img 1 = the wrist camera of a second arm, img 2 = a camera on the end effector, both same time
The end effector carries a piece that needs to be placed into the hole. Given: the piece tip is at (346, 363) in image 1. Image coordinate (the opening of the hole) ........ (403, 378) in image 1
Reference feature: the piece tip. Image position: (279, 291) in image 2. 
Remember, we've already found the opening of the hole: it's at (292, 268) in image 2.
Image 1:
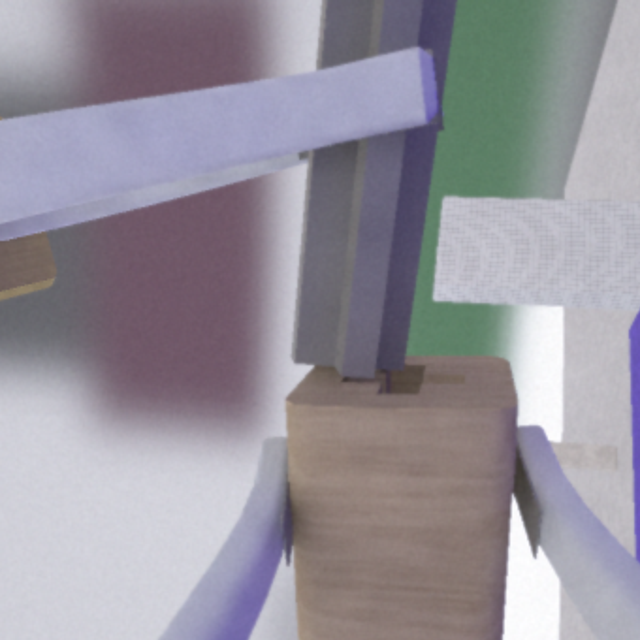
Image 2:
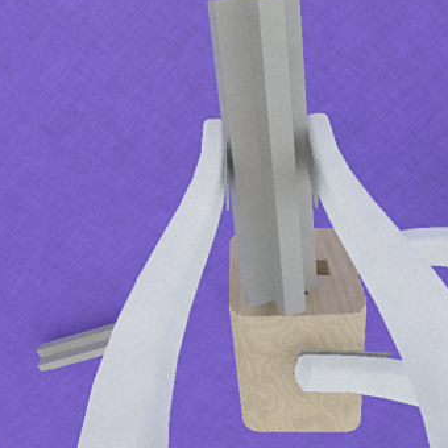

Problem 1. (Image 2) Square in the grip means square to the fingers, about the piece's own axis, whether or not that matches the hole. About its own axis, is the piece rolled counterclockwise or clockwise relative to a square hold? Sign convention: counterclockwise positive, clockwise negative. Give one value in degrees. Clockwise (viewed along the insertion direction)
19.8
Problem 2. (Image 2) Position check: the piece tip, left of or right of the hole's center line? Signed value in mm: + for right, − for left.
-4.8
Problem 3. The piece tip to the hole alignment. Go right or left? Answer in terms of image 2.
right
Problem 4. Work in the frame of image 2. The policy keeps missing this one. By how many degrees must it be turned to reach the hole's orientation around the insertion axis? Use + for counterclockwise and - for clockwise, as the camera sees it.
-20.2°
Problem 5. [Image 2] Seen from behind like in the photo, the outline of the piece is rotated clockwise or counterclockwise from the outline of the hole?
counterclockwise
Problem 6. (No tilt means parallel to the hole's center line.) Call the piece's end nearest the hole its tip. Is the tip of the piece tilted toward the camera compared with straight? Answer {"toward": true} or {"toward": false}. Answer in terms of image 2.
{"toward": true}
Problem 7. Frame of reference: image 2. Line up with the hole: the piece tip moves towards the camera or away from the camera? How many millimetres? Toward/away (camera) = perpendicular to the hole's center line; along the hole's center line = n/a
away, 13.3 mm
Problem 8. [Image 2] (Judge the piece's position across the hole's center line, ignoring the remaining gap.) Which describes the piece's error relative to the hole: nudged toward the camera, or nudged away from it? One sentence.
It's nudged toward the camera.
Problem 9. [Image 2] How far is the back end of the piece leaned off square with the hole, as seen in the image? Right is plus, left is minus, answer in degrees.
-1.8°
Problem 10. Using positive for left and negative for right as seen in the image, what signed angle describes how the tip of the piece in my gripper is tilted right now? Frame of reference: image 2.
-1.8°
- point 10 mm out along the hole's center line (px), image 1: (403, 331)
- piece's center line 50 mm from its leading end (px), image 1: (375, 116)
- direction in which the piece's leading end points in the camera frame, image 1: [-0.09, 0.93, 0.34]
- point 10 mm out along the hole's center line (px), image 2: (291, 246)
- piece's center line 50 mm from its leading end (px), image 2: (267, 155)
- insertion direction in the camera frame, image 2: [0.12, 0.89, 0.44]
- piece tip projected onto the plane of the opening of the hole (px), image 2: (280, 295)
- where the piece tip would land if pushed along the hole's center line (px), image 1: (347, 371)
